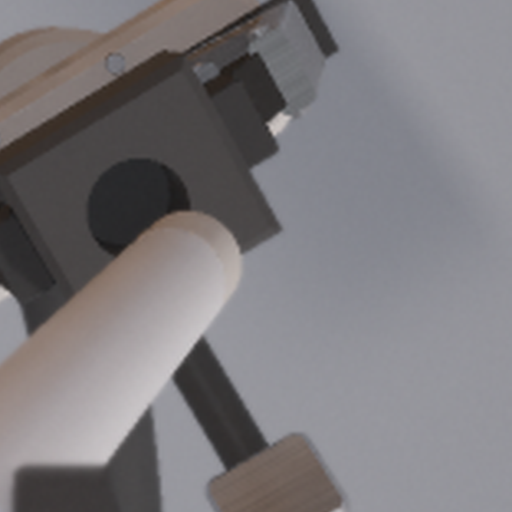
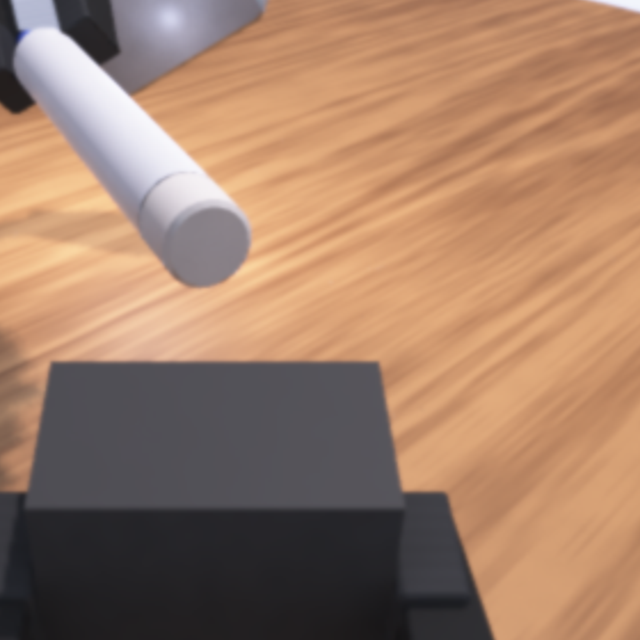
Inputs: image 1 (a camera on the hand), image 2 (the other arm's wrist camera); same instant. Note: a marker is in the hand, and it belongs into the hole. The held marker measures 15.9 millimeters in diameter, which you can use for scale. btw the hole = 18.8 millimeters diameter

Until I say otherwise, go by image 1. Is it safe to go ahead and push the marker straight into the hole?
Not yet. Swing the marker's back end 21.1 deg right and 5.0 deg up in the image, pivoting on its leading end. Move the marker 1.2 mm left and 2.0 mm up in the image. Then push it straight in.
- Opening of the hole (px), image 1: [138, 210]
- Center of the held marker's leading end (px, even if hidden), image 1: [190, 261]
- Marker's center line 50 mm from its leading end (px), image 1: [107, 352]
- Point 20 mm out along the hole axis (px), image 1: [154, 224]
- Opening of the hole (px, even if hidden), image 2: [208, 454]
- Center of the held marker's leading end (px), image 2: [209, 247]
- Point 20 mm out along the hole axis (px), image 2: [209, 364]
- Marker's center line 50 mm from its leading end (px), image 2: [122, 147]
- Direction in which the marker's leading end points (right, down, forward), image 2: [0.35, 0.54, -0.77]
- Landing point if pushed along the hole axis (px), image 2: [208, 441]
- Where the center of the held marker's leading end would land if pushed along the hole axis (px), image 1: [144, 221]
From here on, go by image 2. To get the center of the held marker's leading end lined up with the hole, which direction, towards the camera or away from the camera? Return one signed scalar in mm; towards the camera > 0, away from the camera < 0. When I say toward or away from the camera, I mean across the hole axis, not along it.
-2.3
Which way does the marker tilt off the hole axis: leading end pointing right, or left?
Right
